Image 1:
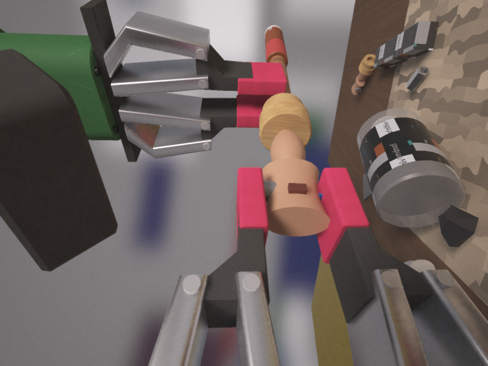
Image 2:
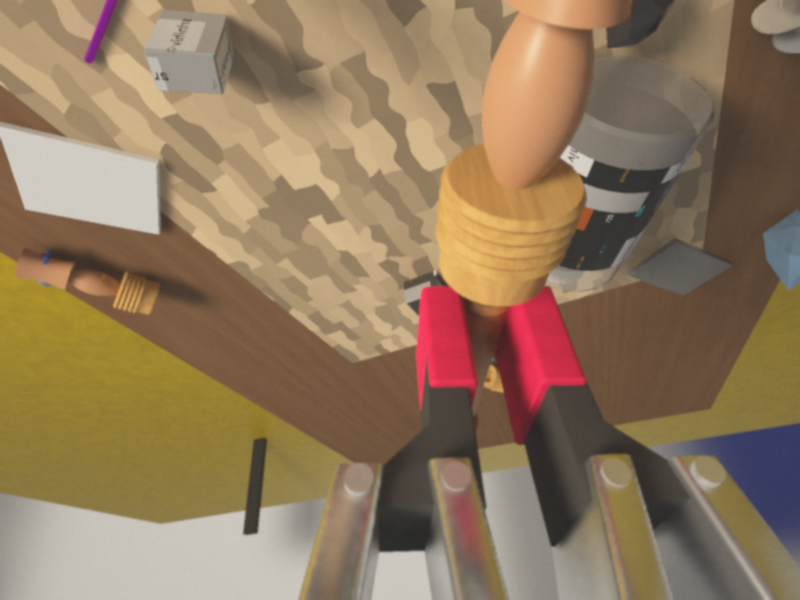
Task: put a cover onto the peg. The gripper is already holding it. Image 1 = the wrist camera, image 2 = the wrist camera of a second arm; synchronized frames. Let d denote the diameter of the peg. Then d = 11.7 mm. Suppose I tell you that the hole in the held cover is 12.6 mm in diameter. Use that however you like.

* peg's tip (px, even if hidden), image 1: (282, 104)
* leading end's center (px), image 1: (282, 112)
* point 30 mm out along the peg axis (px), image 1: (286, 134)
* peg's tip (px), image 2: (486, 292)
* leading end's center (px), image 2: (492, 265)
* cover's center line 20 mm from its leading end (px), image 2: (512, 187)
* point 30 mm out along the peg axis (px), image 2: (514, 180)
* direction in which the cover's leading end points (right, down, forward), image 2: [-0.03, 0.65, 0.76]
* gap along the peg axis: 8.8 mm
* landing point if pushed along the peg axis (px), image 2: (485, 293)
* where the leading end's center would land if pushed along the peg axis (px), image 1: (281, 104)

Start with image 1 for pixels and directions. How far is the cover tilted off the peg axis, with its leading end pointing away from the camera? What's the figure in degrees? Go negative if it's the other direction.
0

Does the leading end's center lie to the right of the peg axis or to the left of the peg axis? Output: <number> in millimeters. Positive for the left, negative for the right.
0.3

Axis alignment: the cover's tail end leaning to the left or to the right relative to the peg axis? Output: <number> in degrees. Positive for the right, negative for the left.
0

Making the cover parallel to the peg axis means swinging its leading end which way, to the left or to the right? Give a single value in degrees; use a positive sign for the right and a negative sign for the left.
0

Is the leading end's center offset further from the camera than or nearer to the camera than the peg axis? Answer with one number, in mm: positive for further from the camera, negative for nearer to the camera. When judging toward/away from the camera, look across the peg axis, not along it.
-0.2
